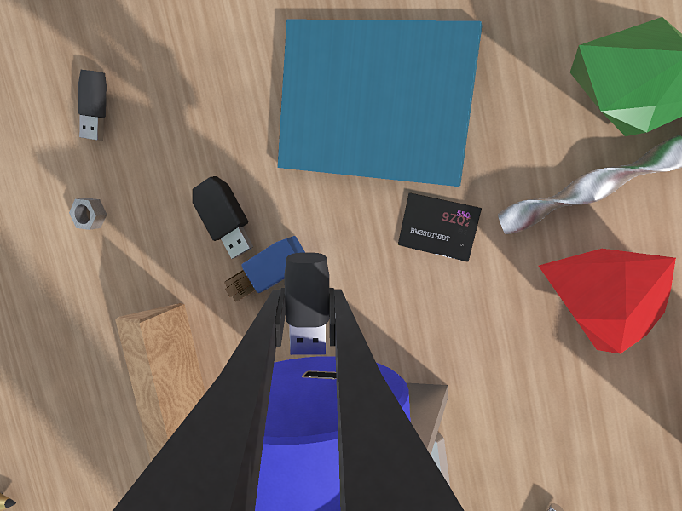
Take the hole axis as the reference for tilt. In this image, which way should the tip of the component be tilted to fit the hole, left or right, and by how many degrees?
Right, 4 degrees
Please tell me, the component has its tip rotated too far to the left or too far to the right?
Too far to the left.
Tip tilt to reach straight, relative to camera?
14° toward the camera.
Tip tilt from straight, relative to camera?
14° away from the camera.
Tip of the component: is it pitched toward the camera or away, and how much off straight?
Away, 14°
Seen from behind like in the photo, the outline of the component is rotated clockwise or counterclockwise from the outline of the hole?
counterclockwise
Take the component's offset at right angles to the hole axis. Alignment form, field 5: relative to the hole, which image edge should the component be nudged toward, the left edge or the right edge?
Right edge
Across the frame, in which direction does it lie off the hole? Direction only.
left
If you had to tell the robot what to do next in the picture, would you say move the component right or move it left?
I'd say move it right.
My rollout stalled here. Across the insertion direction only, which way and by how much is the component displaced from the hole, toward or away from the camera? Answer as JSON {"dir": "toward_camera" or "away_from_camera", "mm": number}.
{"dir": "toward_camera", "mm": 12.7}
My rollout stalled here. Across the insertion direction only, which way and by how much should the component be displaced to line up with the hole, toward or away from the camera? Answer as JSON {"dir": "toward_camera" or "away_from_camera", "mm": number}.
{"dir": "away_from_camera", "mm": 12.7}
